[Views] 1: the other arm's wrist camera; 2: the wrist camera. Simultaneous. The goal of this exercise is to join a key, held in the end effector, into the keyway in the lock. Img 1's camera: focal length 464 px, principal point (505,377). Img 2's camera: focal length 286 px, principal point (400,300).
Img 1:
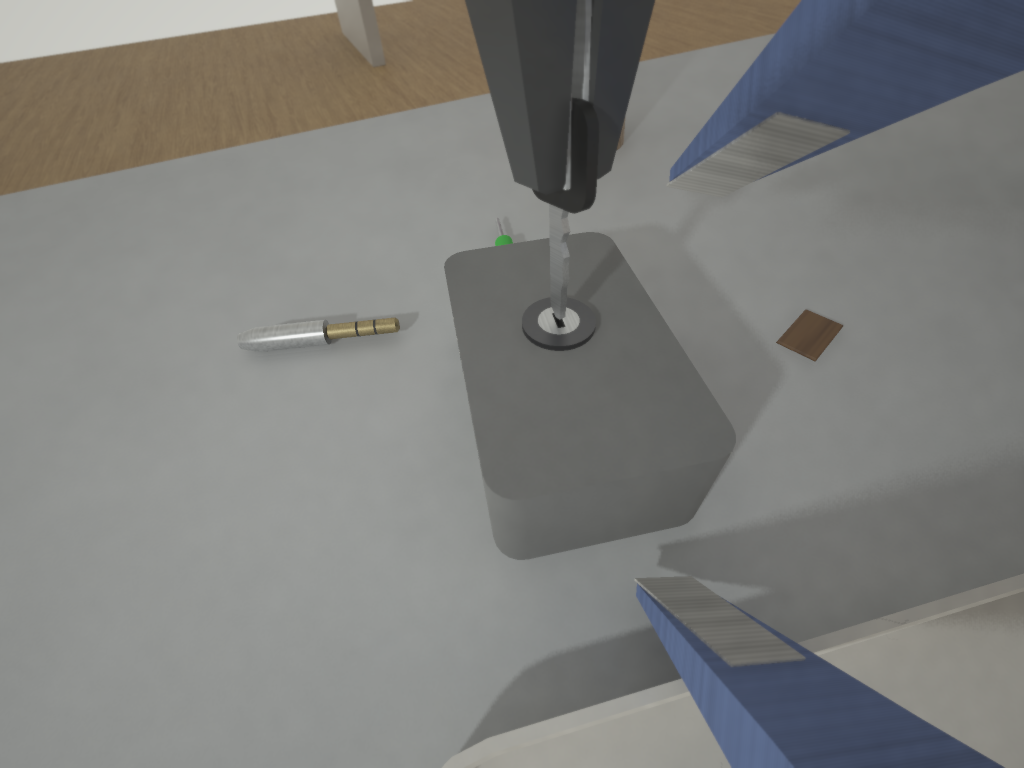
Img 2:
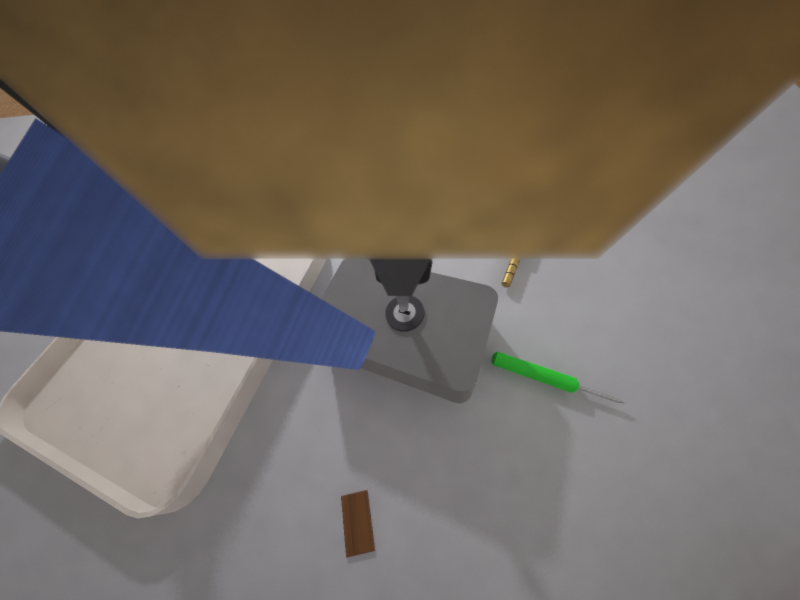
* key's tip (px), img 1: (560,316)
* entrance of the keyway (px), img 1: (558,320)
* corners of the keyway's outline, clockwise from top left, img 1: (551,313), (559,312), (565,327), (557,328)
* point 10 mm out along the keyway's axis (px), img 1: (559,294)
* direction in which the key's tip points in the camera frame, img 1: [0.08, 0.77, 0.63]
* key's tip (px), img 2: (402,310)
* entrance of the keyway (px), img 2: (404,312)
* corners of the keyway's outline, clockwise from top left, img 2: (399,308), (410,311), (409,315), (398,312)
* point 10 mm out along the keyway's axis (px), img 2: (401,304)
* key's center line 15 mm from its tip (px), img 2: (402,298)
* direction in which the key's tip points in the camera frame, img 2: [0.00, 0.42, 0.91]
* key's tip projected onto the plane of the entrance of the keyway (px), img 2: (402,311)
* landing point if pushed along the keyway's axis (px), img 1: (560,322)

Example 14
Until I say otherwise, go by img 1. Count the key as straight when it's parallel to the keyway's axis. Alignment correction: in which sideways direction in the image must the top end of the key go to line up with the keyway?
Right

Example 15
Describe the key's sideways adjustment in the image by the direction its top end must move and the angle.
Right, 3°

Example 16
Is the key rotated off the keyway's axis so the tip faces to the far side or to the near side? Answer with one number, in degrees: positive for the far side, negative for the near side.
-9

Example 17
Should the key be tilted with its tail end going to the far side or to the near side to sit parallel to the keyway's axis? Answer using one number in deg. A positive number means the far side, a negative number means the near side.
-9

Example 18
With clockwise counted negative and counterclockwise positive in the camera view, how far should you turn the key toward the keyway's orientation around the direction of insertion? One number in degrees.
-21°

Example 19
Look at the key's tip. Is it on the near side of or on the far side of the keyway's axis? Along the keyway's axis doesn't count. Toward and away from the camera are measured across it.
near side

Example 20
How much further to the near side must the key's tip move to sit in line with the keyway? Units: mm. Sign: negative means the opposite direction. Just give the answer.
-1.0
